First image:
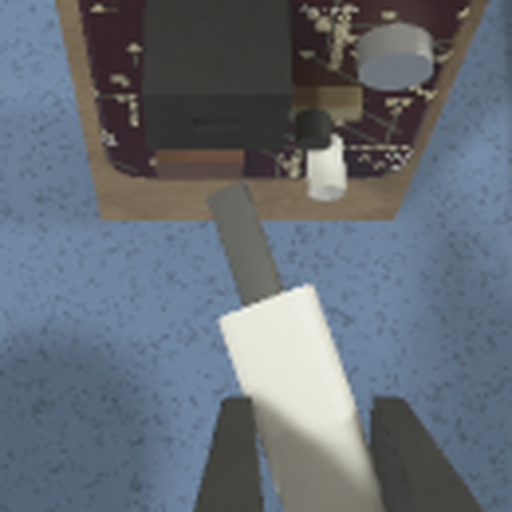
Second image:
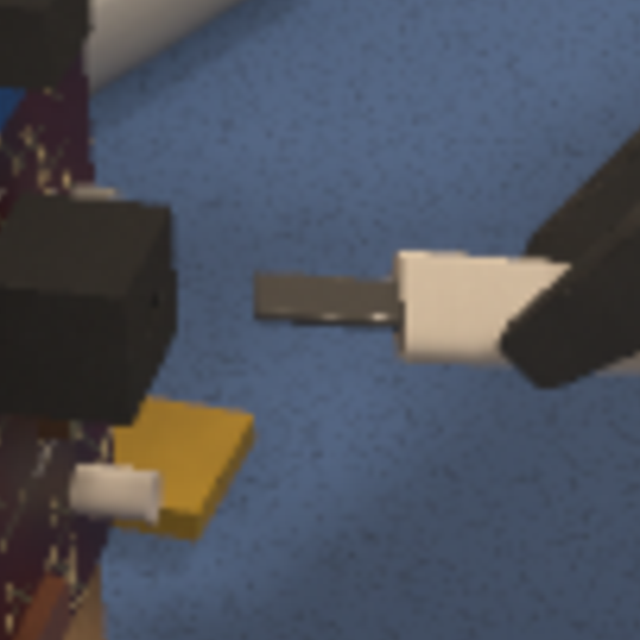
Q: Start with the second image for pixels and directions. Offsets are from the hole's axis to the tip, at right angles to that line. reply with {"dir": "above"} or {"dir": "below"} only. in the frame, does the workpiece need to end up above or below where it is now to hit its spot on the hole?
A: {"dir": "below"}
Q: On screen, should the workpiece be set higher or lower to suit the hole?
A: lower
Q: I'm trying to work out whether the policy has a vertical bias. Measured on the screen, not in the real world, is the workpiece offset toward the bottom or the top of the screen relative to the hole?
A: Top
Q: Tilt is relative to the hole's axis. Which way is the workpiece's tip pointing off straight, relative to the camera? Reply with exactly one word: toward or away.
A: toward
